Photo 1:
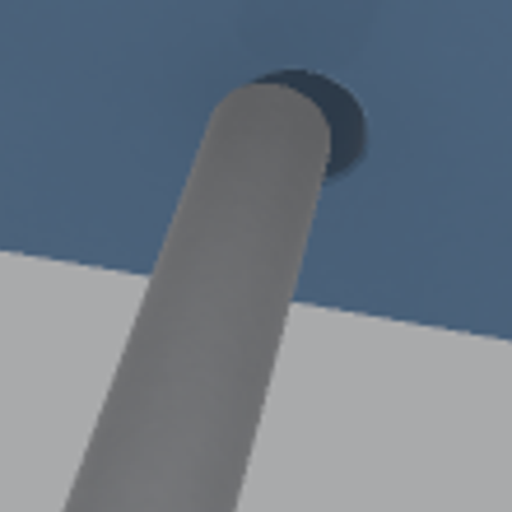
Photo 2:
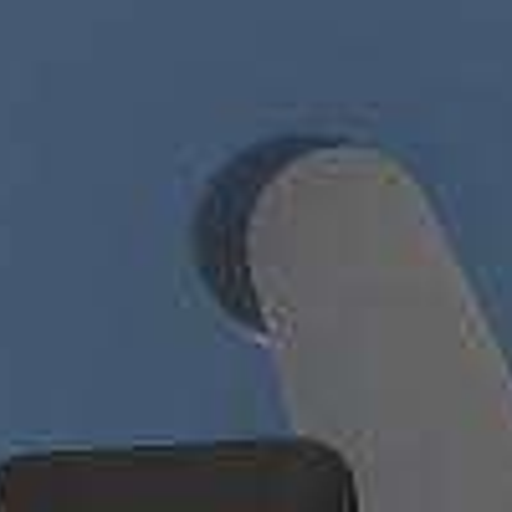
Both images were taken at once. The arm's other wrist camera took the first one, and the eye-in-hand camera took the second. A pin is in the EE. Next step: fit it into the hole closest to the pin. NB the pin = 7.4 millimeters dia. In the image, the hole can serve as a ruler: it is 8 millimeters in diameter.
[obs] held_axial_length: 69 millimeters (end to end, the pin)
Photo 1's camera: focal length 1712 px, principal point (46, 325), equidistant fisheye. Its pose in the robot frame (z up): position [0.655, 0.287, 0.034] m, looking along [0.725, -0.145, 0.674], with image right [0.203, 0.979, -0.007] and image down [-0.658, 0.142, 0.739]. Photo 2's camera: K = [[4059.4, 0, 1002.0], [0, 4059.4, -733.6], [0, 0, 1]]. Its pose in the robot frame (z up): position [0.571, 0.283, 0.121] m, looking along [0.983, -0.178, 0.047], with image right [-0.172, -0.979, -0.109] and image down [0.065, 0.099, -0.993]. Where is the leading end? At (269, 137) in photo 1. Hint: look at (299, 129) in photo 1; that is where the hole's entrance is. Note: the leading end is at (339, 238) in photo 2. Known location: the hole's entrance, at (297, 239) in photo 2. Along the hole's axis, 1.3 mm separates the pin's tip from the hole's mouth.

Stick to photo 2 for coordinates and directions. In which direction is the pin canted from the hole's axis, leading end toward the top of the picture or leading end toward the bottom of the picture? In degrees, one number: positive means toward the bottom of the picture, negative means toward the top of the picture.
-3

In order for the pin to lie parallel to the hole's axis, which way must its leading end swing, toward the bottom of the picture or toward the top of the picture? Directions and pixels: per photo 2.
Down

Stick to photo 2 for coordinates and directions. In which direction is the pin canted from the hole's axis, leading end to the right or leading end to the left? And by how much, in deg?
Left, 1°

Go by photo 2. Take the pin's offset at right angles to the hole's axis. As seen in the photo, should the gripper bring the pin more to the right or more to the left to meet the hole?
It should bring it more to the left.
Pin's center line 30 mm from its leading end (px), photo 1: (161, 477)
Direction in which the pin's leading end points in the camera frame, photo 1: [0.27, -0.60, 0.75]
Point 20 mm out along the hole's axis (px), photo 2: (327, 331)
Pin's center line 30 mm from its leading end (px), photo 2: (415, 439)
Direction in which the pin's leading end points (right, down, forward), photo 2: [-0.24, 0.01, 0.97]
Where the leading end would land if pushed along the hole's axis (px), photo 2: (337, 233)
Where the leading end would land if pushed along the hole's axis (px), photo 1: (272, 125)

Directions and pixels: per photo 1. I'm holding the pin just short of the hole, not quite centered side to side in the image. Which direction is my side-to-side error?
Leftward.

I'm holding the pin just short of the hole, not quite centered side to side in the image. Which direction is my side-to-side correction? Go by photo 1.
Rightward.
